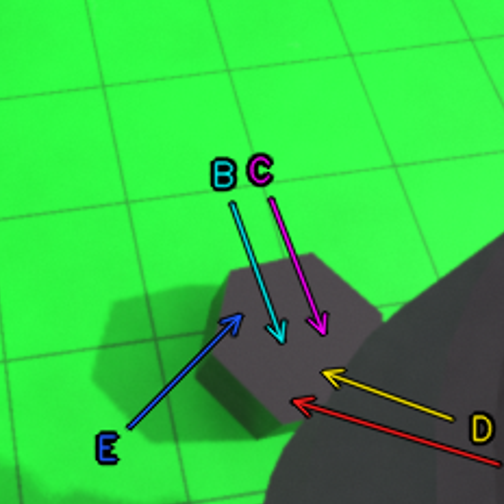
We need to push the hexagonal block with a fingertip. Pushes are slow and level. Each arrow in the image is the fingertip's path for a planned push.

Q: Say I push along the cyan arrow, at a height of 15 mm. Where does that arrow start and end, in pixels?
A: From [232, 203] to [281, 340]

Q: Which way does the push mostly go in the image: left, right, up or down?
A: down

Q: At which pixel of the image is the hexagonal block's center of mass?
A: [284, 347]

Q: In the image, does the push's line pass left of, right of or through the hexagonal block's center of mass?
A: Through it

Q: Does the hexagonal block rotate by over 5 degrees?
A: No
